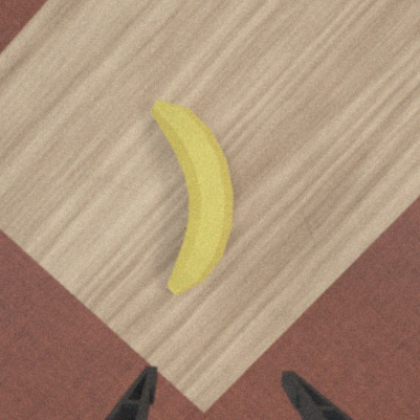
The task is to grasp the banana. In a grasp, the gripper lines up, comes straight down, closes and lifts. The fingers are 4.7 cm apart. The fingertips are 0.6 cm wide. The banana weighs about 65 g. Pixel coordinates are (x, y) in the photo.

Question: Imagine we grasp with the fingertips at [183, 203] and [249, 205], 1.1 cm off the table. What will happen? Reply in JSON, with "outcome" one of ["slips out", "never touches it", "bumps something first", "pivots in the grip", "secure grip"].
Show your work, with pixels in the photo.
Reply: Way in: clear.
The fingers overlap it by 1.6 cm from their tips.
Width at the pads: 2.9 cm
Once gripped, the pads press on it head-on.
Weight: about 65 g
Center of mass: [199, 196], 1.0 cm horizontally from the middle of where it's gripped
The pads can hold that.
Answer: {"outcome": "secure grip"}
